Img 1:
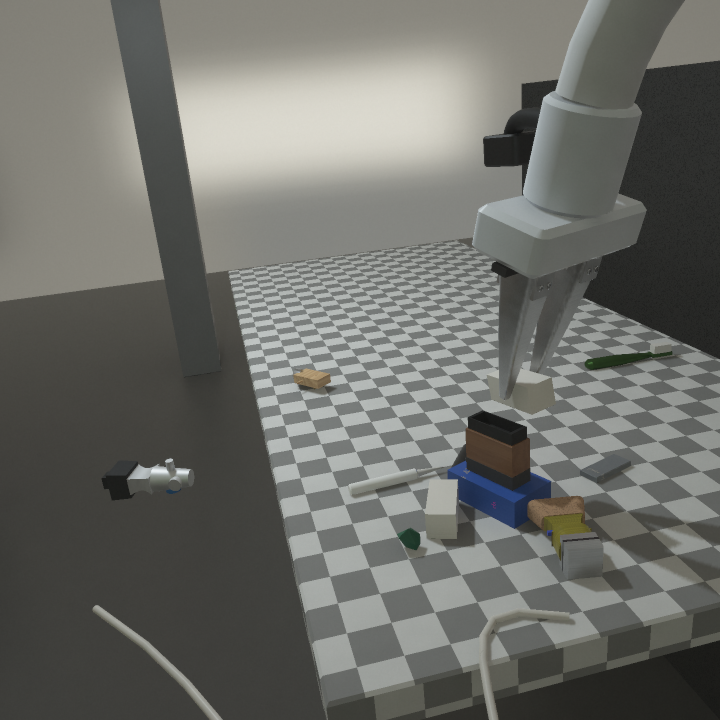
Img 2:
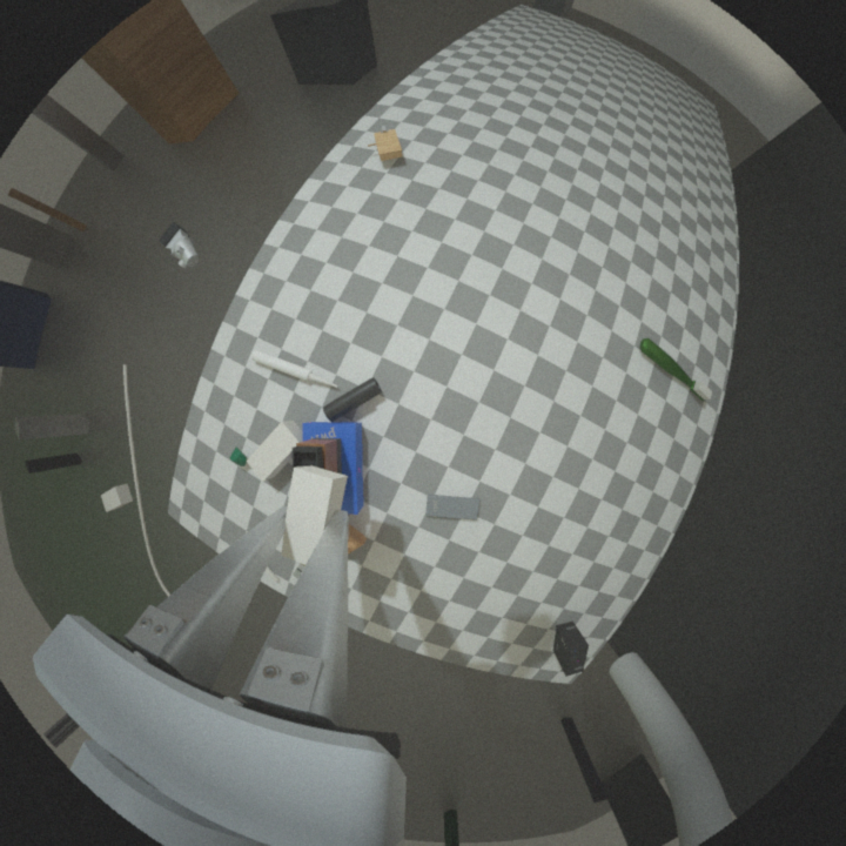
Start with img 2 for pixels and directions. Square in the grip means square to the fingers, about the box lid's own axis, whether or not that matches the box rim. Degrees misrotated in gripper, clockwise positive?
+12°

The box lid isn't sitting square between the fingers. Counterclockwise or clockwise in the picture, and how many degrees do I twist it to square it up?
Counterclockwise, 12°

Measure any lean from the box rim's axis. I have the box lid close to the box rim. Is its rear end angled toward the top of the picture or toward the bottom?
Top

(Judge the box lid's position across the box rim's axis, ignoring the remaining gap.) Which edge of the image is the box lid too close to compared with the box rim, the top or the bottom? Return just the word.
bottom

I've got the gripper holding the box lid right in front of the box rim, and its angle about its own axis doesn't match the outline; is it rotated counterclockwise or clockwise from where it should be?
It's rotated 12° clockwise from where it should be.

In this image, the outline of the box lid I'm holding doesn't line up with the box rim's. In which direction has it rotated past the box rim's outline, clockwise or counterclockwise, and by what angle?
Clockwise, 12°.

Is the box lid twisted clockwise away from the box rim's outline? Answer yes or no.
Yes

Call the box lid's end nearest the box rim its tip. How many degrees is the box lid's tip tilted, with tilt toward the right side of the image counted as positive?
4°

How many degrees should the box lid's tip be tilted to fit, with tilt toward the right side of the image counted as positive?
-4°

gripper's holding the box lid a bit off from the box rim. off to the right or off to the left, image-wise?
to the right

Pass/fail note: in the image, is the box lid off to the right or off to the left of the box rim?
Off to the right
